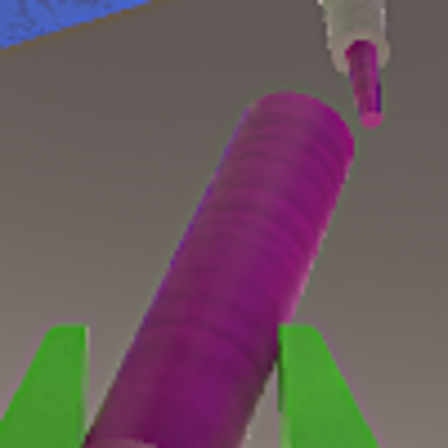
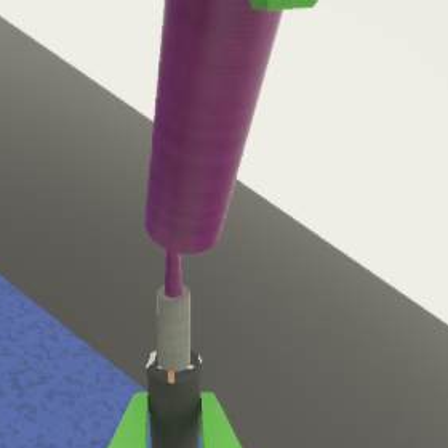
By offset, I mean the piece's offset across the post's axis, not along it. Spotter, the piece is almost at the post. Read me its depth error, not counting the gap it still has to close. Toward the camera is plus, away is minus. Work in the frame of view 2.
+7.0 mm
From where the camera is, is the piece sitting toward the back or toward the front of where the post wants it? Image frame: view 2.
front
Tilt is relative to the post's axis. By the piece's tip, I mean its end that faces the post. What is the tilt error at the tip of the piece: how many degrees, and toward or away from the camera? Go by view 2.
17.3° away from the camera
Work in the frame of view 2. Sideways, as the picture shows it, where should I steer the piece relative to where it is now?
Further left
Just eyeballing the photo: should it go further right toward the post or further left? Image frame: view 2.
It should go further left.
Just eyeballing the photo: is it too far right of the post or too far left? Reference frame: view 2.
It's too far right.
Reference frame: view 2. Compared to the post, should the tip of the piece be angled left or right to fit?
Right.
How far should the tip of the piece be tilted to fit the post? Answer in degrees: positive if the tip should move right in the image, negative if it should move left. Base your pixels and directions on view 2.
+7.7°
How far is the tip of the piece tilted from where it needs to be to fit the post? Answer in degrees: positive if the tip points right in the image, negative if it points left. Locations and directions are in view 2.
-7.7°
